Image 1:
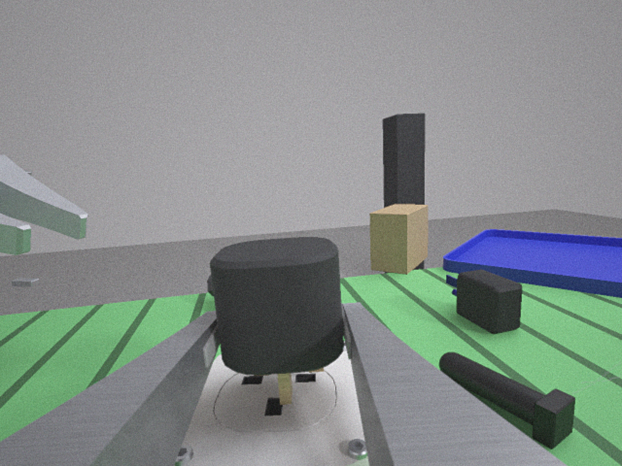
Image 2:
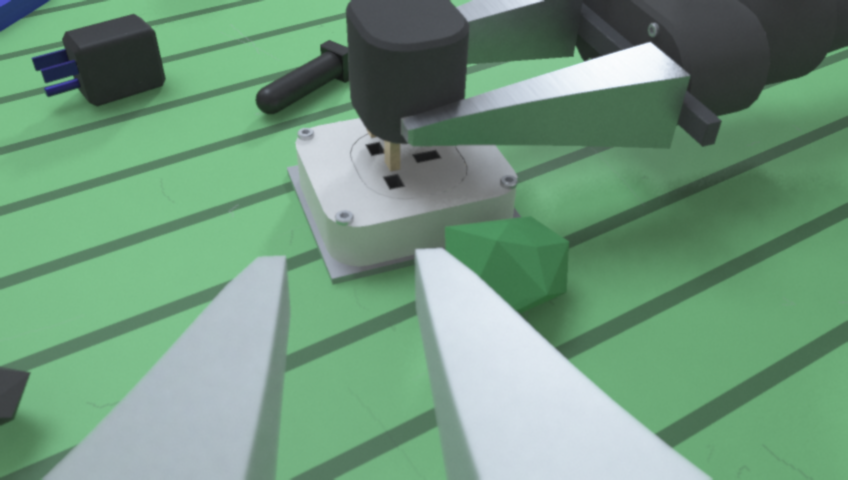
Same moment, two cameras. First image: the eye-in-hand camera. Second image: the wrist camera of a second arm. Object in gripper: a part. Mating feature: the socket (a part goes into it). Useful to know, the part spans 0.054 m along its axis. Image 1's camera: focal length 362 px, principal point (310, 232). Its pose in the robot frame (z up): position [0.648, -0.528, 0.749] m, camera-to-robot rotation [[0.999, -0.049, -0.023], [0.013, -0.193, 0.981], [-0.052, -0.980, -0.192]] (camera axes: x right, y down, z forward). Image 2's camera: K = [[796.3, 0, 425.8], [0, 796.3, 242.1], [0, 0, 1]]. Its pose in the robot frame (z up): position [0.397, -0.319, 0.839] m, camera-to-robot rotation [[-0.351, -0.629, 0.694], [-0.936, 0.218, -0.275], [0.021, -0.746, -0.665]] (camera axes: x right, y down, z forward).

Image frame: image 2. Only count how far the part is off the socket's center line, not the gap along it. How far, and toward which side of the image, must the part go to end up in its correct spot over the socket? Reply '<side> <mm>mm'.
right 1mm
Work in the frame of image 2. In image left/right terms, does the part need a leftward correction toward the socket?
No
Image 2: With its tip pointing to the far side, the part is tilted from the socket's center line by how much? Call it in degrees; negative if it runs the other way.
1
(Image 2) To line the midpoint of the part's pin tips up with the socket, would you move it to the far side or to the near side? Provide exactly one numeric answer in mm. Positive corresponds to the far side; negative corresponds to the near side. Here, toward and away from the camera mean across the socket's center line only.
-5
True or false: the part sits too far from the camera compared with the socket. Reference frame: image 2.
True
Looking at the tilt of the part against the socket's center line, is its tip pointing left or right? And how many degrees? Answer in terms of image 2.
0 degrees
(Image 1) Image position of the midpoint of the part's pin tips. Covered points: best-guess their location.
(287, 385)
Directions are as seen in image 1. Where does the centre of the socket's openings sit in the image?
(276, 393)
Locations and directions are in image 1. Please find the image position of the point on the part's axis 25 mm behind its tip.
(282, 324)
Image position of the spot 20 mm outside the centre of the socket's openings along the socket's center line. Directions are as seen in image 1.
(272, 345)
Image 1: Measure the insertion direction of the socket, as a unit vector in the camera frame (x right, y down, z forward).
[0.05, 0.98, 0.19]
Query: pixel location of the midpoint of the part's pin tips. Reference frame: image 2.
(406, 144)
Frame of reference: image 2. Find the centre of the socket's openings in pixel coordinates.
(408, 160)
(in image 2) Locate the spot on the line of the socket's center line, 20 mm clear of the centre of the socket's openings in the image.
(408, 115)
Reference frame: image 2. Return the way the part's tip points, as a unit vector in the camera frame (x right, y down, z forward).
[-0.02, 0.73, 0.68]
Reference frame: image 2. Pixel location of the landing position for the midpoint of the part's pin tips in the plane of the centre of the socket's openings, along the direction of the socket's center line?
(406, 152)
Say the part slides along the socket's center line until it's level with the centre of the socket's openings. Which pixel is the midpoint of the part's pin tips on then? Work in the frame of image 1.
(288, 394)
